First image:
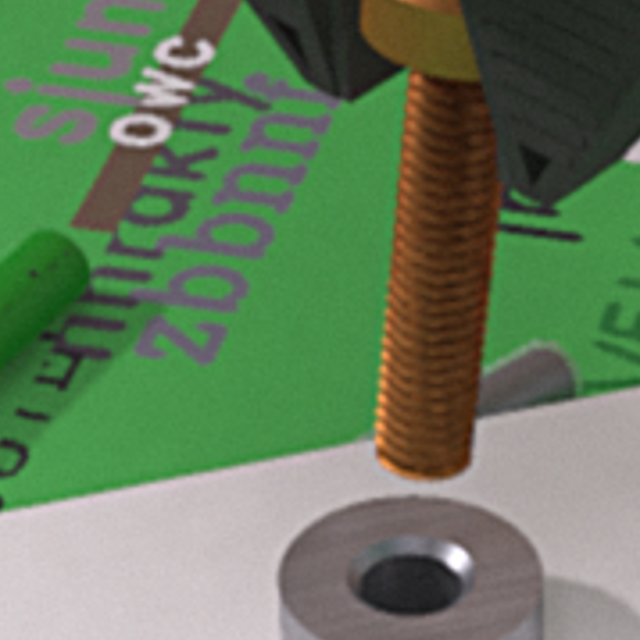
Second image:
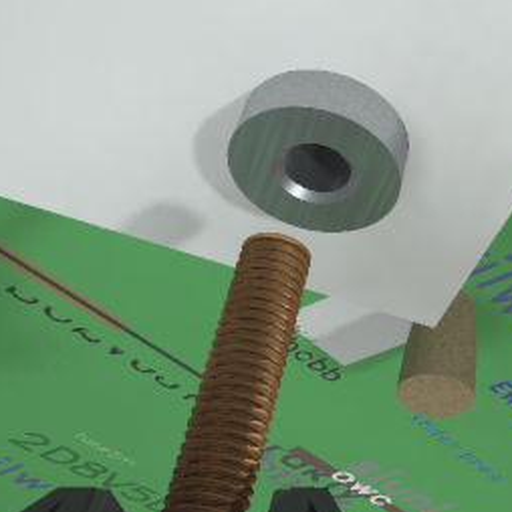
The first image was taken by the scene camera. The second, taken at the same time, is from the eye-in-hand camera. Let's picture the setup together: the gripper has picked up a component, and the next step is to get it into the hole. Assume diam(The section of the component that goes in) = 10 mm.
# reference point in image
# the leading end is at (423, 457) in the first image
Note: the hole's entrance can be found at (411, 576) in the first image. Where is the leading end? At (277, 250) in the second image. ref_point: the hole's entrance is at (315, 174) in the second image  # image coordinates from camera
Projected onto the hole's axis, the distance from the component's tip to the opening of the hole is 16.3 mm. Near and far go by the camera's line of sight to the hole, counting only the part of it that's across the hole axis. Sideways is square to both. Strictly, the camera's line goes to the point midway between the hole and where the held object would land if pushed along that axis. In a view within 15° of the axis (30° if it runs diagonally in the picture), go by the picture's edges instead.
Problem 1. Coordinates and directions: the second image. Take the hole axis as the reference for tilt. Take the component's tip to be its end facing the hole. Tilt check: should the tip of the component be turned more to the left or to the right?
right
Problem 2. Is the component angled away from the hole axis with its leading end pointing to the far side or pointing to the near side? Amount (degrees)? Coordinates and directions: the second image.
Near side, 6.2°
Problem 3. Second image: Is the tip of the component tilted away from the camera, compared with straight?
No
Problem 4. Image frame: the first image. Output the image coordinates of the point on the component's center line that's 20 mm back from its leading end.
(440, 282)
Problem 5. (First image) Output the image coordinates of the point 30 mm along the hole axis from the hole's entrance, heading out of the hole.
(407, 335)
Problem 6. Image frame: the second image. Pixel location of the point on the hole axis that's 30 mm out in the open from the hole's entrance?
(268, 327)
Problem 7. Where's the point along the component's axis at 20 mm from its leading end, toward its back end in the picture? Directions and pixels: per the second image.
(243, 375)
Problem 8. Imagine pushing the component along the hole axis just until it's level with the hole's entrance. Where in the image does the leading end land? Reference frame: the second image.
(302, 173)
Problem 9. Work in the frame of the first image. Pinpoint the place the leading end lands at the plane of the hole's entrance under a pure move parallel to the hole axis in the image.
(424, 585)
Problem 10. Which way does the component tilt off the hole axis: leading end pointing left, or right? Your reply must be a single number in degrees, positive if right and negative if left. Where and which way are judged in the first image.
-5.1
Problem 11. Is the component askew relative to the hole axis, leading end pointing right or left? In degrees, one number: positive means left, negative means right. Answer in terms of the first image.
5.1
